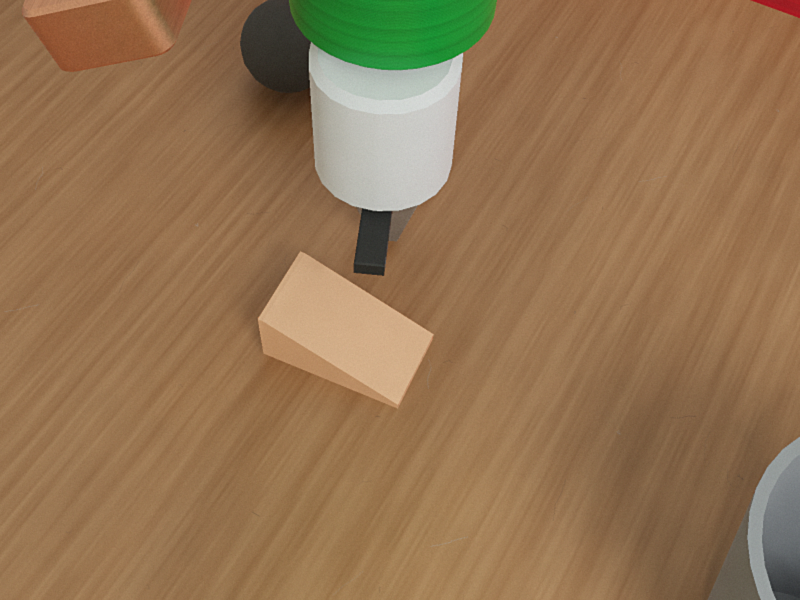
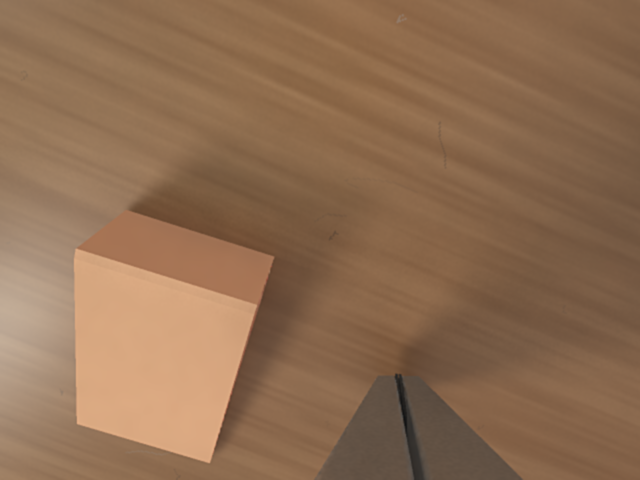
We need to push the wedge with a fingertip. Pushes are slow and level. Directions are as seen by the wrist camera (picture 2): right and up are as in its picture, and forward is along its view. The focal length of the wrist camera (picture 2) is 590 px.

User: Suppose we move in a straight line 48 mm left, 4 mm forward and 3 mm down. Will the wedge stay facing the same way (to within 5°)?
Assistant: No

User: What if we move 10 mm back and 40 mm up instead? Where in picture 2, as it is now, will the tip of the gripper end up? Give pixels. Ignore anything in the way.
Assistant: (404, 212)

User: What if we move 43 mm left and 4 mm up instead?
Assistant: (209, 375)

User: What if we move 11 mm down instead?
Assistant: (397, 442)
